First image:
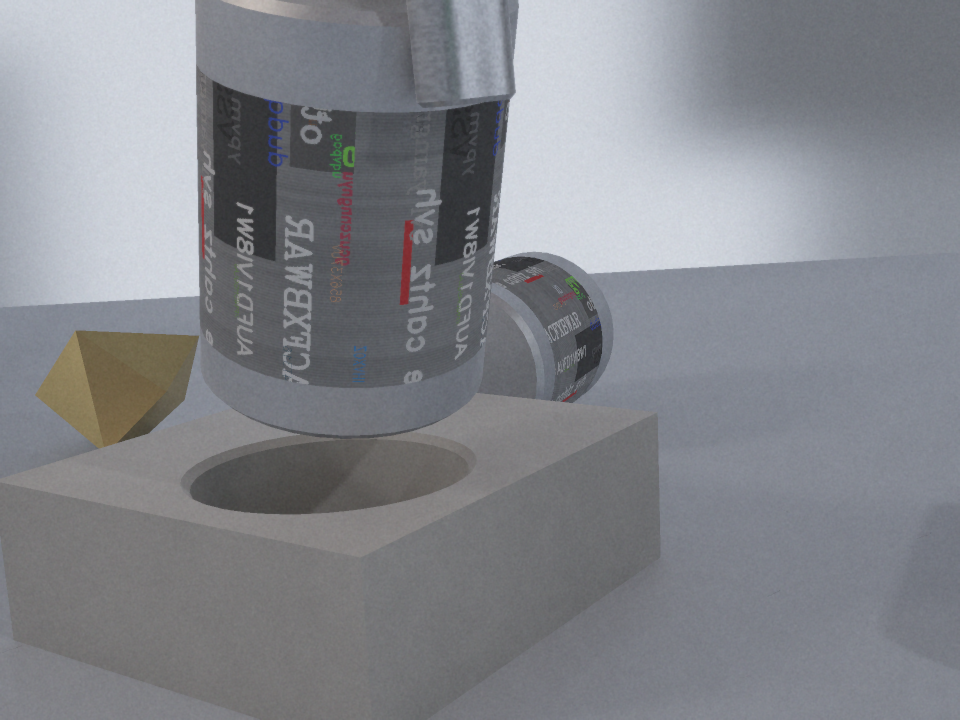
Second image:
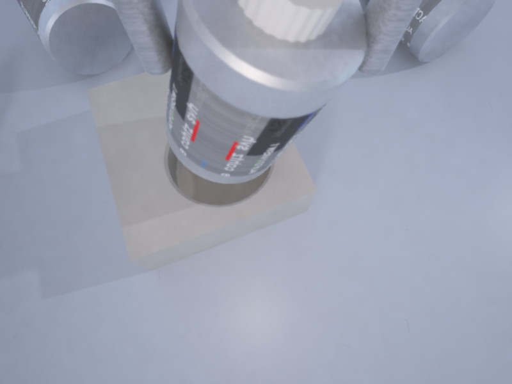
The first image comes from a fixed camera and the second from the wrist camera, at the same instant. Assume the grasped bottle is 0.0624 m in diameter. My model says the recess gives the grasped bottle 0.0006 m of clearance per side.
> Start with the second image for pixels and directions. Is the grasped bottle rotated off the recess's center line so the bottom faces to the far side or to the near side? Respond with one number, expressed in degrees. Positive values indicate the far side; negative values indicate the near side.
6
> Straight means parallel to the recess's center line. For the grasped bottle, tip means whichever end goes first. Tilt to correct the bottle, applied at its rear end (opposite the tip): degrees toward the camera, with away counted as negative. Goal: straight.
-6°
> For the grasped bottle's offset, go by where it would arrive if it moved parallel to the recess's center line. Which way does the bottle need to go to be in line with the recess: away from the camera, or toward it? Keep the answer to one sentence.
It needs to go toward the camera.
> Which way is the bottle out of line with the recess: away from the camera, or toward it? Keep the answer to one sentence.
It is out of line away from the camera.
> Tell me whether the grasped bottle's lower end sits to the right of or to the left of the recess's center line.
Right
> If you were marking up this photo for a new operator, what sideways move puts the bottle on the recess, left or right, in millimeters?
Left, 5 mm
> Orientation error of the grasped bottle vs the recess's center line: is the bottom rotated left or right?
Left
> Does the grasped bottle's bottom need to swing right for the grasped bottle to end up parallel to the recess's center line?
Yes
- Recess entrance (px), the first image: (330, 467)
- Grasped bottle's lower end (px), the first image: (343, 371)
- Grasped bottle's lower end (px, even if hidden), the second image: (224, 130)
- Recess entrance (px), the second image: (219, 154)
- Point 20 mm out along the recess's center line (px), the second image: (216, 137)
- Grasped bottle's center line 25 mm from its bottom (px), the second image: (235, 106)
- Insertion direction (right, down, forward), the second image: [0.00, 0.36, 0.93]
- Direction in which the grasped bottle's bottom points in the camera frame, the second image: [-0.30, 0.30, 0.91]
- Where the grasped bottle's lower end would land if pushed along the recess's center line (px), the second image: (227, 150)
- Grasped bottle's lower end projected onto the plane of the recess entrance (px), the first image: (350, 469)
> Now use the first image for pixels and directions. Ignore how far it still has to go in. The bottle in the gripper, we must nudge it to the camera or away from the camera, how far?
Away from the camera, 3 mm.
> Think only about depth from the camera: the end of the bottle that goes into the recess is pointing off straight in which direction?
Away from the camera
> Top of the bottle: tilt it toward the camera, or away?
Away
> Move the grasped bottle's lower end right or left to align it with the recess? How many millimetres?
4 mm left
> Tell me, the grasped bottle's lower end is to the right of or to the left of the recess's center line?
Right
